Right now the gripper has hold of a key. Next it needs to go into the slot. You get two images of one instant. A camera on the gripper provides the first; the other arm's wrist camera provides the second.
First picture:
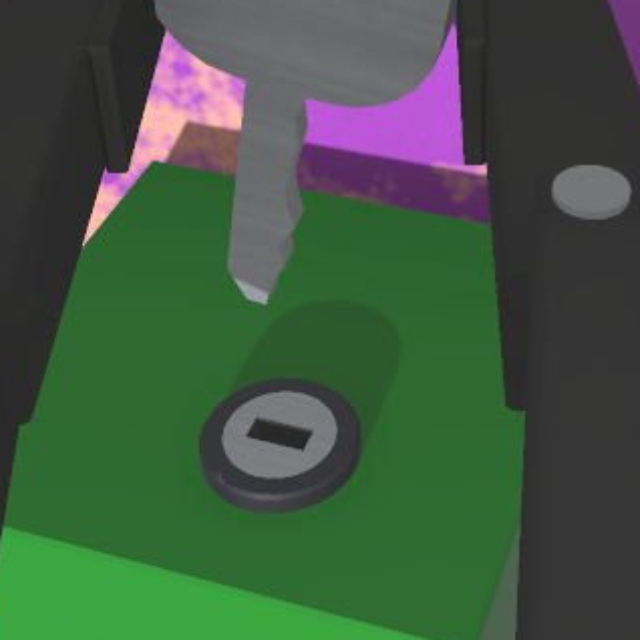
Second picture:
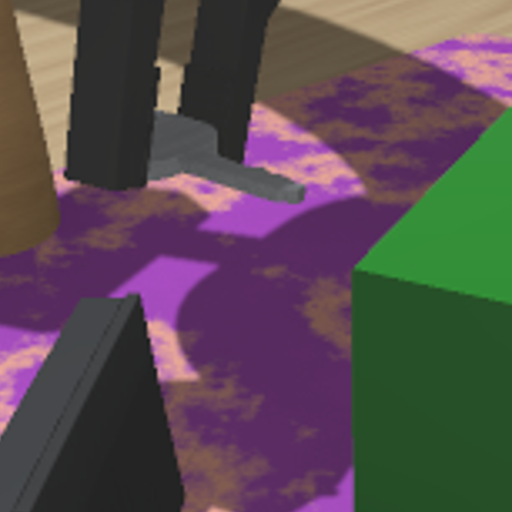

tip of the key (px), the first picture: (261, 292)
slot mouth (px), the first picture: (279, 433)
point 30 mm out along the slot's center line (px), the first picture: (258, 218)
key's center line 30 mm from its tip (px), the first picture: (292, 37)
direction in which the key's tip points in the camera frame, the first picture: [-0.16, 0.81, 0.57]
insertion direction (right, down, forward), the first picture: [0.00, 0.84, 0.54]
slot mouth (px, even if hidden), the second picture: (436, 261)
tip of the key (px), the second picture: (302, 194)
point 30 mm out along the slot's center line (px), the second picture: (275, 225)
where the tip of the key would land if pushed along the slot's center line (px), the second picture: (443, 224)
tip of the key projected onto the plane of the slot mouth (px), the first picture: (280, 478)

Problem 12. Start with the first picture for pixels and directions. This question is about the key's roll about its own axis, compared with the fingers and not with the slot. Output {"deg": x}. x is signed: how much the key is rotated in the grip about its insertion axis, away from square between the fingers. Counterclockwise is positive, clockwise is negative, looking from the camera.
{"deg": -16}

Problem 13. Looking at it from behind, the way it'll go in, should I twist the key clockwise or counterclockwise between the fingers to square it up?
counterclockwise

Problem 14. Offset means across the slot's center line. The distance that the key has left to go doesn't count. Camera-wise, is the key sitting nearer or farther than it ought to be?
nearer

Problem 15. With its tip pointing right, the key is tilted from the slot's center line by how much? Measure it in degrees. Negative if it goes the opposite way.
-9

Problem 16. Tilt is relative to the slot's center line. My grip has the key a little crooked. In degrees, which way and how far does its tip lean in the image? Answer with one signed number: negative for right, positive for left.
9°

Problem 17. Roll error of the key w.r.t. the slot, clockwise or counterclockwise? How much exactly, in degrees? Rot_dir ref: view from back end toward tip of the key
counterclockwise, 3°

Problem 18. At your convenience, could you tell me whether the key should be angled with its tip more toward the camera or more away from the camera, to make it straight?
Toward

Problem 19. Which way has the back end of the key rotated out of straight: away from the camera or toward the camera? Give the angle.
Toward the camera, 4°

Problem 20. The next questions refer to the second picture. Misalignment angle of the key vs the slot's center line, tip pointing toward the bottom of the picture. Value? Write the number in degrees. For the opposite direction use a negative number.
4
